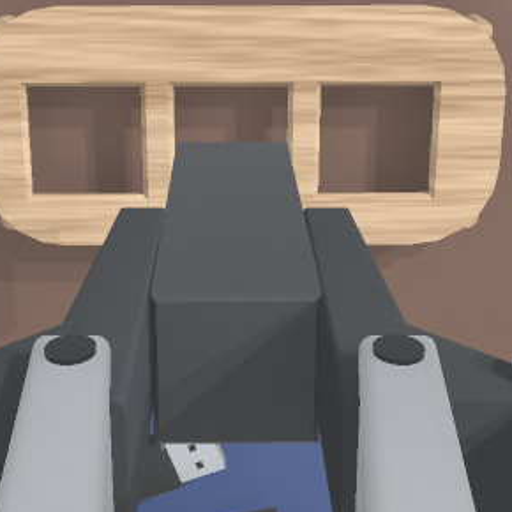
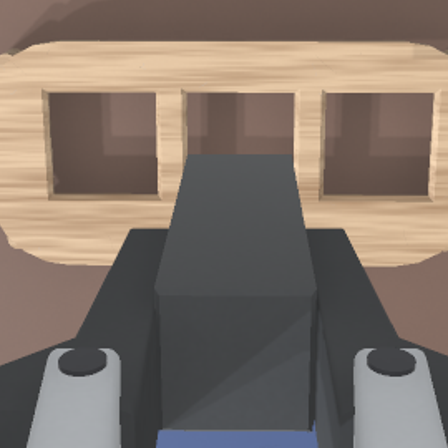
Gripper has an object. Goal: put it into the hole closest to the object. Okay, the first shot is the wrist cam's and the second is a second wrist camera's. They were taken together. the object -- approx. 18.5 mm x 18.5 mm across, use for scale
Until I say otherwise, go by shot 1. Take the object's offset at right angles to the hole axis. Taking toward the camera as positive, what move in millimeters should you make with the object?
-1 mm
